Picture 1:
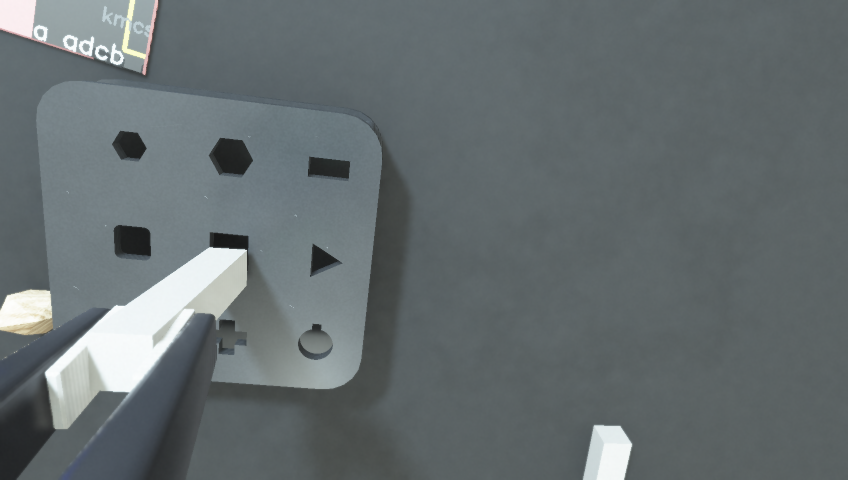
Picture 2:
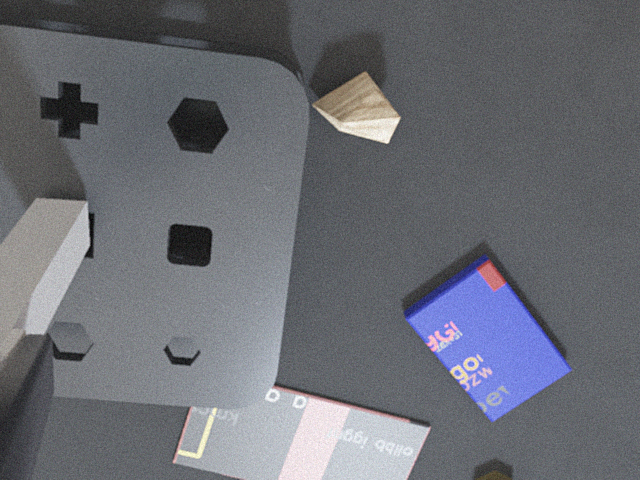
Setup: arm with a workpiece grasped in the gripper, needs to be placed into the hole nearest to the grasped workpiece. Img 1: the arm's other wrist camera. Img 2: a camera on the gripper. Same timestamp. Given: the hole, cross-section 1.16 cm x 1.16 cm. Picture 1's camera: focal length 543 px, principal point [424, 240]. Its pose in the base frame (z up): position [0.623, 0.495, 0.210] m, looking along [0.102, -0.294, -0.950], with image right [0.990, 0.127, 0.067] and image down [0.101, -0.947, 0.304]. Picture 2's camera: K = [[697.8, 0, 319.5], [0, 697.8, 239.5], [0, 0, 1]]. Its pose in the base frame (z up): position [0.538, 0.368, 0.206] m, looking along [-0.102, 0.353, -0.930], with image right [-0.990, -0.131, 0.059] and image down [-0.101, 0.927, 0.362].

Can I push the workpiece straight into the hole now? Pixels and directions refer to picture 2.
Not yet. Tilt the workpiece's tail end 6 degrees toward the top of the picture, pivoting on its tip. Roll it 2 degrees clockwise, as seen from its tail end. Shift the workpiece 3.8 mm toward the bottom of the picture. Then slide it straight in.

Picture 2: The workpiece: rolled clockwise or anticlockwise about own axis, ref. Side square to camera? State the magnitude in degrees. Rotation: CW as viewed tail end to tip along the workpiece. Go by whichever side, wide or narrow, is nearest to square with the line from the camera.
31 degrees anticlockwise

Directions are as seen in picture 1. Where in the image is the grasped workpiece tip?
[228, 266]

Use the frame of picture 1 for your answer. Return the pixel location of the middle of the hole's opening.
[228, 252]

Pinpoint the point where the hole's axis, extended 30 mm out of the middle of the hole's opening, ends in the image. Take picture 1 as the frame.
[197, 289]

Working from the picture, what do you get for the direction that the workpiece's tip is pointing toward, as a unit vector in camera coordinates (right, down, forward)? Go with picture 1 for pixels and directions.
[-0.07, -0.21, 0.98]

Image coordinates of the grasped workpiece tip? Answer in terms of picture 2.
[63, 222]

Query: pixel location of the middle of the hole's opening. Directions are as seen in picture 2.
[68, 233]

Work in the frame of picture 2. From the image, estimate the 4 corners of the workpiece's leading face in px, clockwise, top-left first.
[36, 198], [87, 201], [89, 245], [40, 242]

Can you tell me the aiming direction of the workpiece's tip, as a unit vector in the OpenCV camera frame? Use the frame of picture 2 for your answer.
[-0.06, -0.45, 0.89]

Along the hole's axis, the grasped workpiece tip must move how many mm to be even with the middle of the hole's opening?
2.5 mm

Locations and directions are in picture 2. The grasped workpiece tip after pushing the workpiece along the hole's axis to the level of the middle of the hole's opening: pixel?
[66, 218]

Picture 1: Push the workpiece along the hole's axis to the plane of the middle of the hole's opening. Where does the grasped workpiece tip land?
[230, 263]
